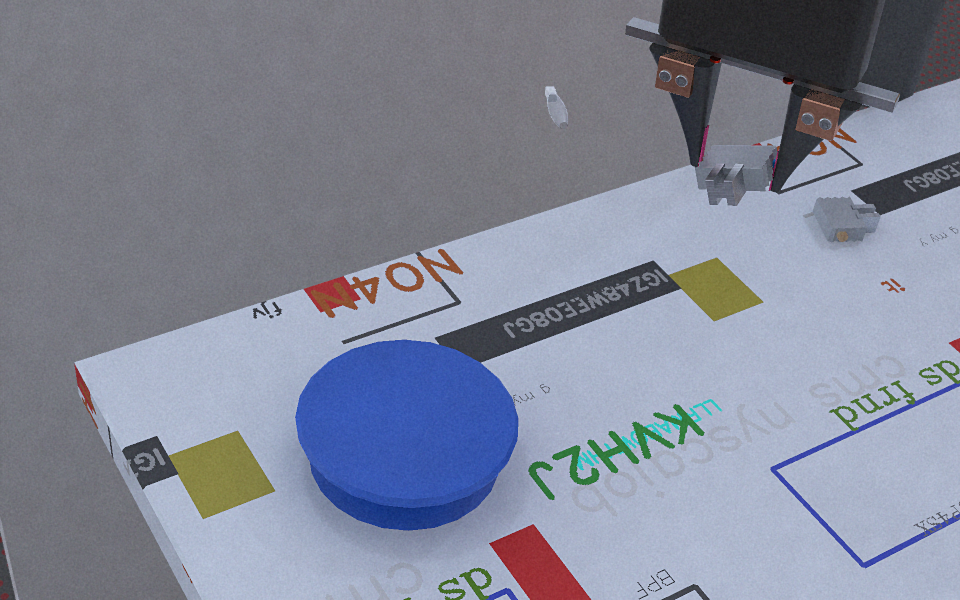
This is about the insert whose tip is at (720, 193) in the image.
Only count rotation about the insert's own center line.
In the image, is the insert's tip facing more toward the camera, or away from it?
toward
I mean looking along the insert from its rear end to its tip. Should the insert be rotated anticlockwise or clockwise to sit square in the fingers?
anticlockwise
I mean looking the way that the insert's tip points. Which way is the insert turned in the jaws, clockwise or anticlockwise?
clockwise
